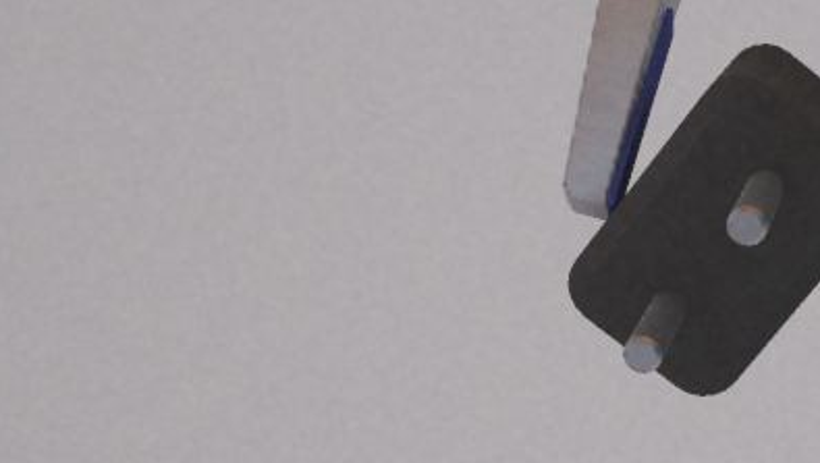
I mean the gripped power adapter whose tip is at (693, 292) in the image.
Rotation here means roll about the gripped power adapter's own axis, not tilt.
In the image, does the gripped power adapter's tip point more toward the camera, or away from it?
toward

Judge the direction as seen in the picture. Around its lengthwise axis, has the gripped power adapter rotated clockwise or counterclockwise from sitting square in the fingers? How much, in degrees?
24.9° clockwise

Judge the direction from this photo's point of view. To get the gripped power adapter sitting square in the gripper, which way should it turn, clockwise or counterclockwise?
counterclockwise

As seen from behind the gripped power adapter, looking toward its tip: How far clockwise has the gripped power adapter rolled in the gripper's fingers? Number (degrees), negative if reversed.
-24.9

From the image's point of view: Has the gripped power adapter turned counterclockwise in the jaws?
no
